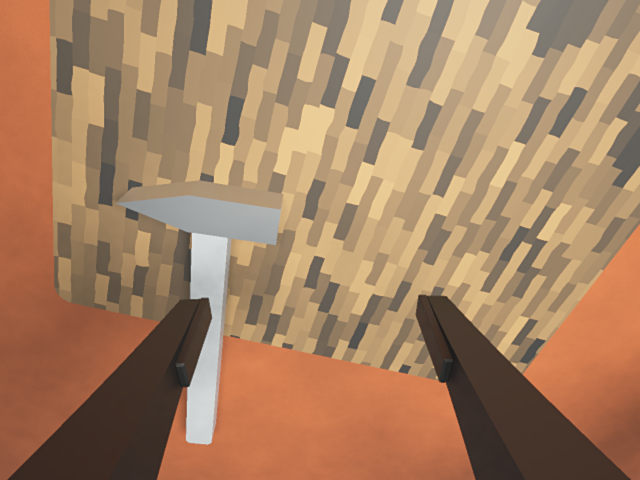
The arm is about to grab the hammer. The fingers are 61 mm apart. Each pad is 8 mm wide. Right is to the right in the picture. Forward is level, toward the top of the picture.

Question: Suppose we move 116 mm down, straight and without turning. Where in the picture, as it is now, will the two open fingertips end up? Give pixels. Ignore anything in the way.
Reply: (257, 174) and (367, 173)

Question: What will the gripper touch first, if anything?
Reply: Nothing
